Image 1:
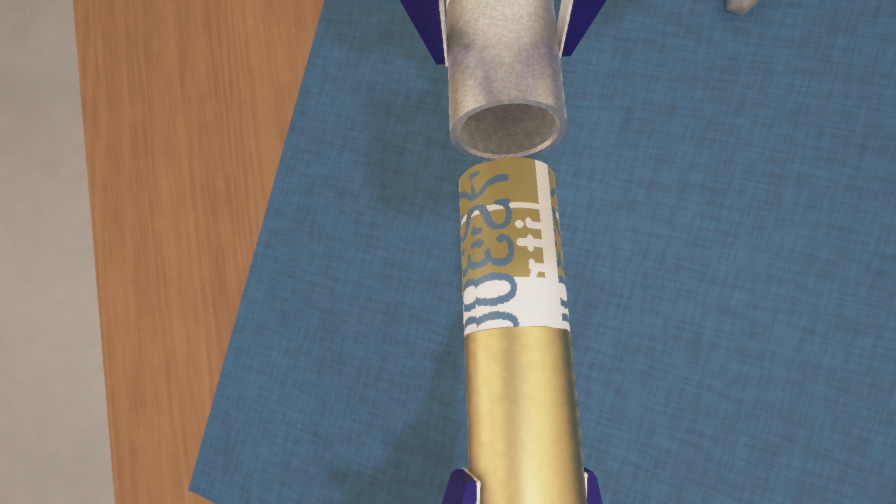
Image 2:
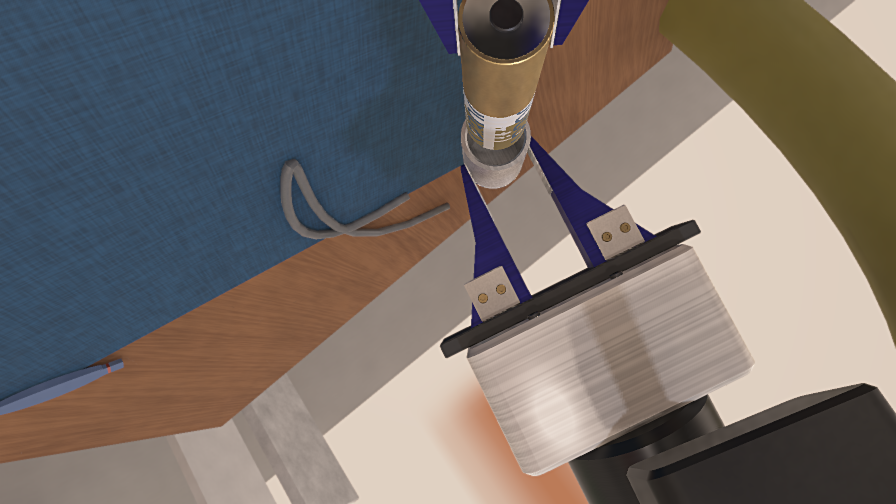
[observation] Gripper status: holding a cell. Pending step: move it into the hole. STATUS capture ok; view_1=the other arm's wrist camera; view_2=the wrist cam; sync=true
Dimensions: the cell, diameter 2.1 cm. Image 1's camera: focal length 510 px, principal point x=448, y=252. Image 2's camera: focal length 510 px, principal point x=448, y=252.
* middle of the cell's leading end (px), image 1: x=506, y=179
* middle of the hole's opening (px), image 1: x=508, y=133
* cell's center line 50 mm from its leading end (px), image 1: x=522, y=416
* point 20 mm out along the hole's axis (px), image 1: x=513, y=216
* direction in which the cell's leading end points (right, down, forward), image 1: [-0.02, -0.95, 0.31]
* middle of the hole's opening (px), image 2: x=495, y=136
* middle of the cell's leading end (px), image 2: x=495, y=120
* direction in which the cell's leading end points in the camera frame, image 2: [0.06, 0.07, 1.00]
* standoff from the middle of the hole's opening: 0.0100 m
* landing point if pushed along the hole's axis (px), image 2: x=494, y=129
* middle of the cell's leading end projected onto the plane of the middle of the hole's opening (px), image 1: x=503, y=139

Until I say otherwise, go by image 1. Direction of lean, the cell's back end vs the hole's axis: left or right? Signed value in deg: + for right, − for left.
0.0

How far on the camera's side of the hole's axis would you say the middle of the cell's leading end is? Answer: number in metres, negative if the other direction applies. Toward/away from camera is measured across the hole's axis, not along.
-0.0022

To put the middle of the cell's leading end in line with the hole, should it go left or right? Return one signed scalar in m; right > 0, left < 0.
+0.0011

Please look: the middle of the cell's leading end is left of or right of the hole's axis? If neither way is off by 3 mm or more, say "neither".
neither

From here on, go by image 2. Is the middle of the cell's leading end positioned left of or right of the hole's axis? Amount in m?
left, 0.0005 m
